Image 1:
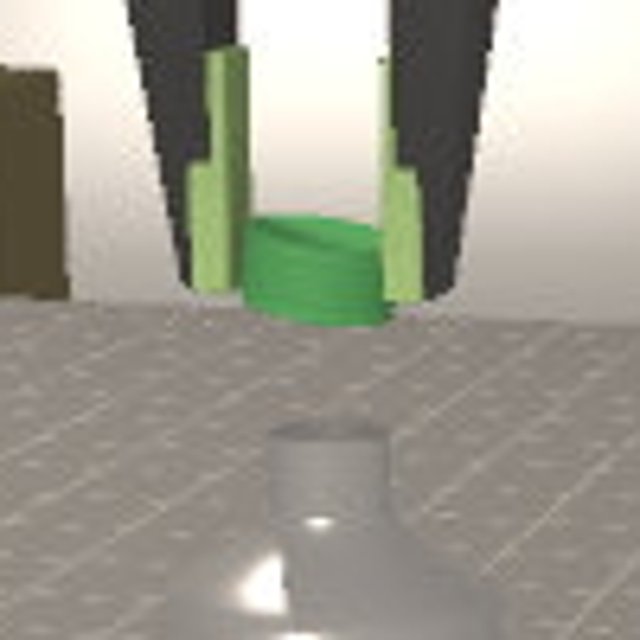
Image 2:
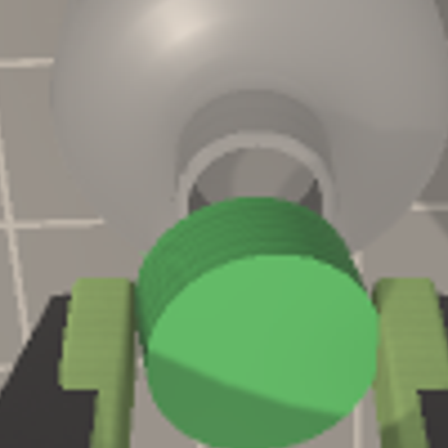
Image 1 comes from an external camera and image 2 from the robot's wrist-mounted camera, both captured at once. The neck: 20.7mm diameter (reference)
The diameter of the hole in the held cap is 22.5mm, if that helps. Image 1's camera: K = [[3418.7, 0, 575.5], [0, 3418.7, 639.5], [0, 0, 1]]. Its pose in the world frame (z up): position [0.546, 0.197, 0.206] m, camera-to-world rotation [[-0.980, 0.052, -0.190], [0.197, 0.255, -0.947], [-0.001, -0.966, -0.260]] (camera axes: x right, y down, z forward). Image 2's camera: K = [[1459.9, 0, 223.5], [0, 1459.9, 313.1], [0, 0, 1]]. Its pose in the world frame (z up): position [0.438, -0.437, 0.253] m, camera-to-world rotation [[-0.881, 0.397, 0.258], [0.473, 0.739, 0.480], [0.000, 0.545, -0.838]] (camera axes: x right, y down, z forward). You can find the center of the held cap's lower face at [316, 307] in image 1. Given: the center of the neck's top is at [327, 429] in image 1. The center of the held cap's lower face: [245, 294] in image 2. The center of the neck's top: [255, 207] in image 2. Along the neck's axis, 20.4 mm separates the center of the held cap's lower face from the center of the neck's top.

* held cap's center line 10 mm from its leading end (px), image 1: [323, 248]
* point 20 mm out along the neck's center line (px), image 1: [325, 310]
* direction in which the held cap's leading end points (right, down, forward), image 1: [-0.15, 0.94, 0.30]
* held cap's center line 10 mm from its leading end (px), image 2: [260, 343]
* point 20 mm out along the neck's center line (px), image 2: [258, 292]
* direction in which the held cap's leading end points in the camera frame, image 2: [-0.15, -0.54, 0.83]
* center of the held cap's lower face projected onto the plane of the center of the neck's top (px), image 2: [243, 207]
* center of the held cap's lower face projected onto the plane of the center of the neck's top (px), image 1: [319, 429]
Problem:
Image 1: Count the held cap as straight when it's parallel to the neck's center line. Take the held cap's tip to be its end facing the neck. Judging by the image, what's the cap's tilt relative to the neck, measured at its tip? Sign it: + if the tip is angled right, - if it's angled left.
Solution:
-8°
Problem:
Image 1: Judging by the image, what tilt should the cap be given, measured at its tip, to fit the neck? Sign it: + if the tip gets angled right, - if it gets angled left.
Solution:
8°
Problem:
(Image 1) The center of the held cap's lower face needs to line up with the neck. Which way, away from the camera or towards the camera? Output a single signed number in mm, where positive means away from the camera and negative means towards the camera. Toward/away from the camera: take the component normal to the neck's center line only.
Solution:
-0.5
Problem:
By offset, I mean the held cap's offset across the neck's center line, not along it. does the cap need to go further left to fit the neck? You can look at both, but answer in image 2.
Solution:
no
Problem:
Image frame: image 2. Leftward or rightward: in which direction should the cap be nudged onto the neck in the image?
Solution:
Rightward
